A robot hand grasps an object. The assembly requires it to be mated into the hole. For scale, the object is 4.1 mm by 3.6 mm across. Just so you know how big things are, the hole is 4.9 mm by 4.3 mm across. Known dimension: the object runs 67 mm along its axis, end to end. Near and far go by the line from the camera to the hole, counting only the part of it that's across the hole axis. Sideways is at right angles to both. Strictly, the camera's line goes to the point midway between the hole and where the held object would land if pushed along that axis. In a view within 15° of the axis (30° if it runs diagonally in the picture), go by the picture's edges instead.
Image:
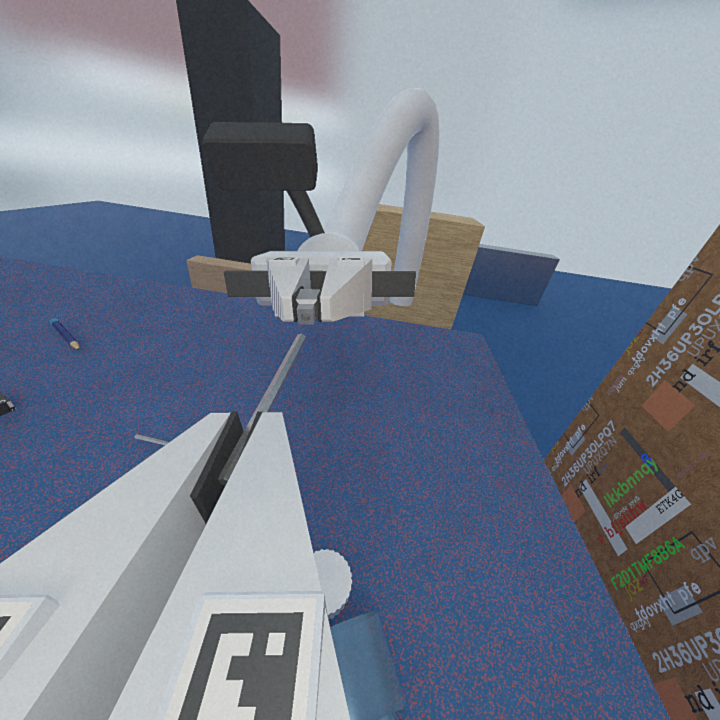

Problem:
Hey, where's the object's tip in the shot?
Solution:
[301, 337]
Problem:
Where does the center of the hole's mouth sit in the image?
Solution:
[305, 316]
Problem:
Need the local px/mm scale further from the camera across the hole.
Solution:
1.8
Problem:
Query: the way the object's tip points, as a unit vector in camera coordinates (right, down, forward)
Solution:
[0.14, -0.61, 0.78]
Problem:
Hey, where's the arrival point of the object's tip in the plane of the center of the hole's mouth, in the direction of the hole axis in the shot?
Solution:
[307, 317]
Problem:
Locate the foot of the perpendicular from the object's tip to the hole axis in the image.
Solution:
[299, 336]
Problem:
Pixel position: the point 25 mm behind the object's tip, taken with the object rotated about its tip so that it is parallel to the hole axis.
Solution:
[291, 371]
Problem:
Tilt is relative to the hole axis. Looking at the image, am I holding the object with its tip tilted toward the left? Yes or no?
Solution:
No
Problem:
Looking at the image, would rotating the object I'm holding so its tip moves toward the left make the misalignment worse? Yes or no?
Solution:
No
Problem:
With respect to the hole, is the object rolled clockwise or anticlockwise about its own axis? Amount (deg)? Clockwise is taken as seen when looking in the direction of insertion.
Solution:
Unclear from this view: somewhere between 25 degrees clockwise and 6 degrees anticlockwise. A closer look or another angle would help.
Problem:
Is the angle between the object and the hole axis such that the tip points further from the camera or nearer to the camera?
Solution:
nearer
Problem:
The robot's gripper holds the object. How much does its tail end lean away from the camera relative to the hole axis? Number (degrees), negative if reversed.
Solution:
7
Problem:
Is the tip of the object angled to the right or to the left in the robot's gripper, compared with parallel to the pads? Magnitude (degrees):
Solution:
9 degrees right
